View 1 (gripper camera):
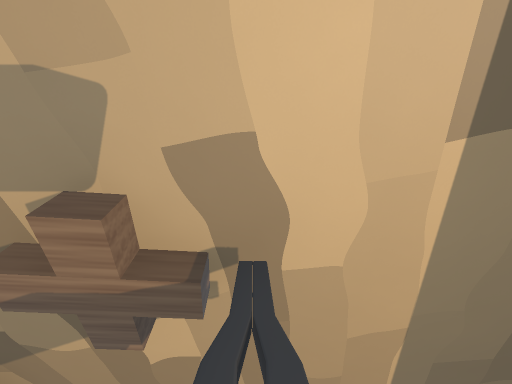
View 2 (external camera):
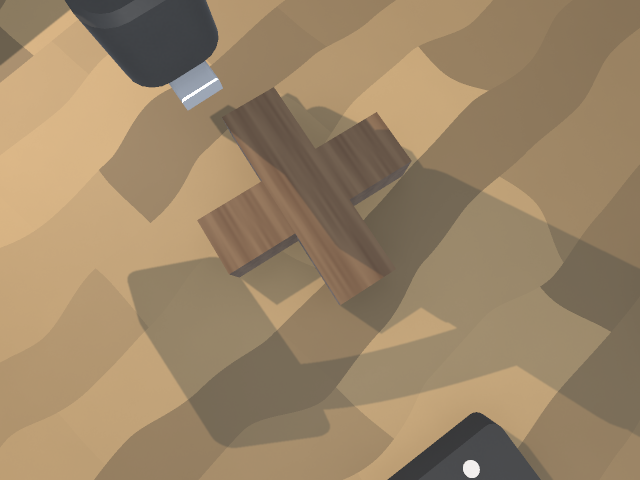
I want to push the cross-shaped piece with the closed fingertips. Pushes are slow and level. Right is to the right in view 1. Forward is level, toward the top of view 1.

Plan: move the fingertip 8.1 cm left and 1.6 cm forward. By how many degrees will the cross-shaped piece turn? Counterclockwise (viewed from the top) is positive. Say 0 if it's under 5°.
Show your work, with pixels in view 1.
The push goes from (252, 270) to (76, 245).
In view 1, it goes mostly left.
The center of mass is at (108, 280). Projected to the push's height, it's at (102, 290).
The push's line passes above the center of mass.
Pushing left, above the center of mass, turns it counterclockwise.
Answer: 24

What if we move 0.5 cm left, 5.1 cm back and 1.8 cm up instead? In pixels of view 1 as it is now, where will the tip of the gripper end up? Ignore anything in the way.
(244, 363)

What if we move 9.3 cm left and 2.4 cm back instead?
(83, 299)

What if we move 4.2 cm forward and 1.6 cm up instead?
(252, 221)

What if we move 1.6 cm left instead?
(220, 270)
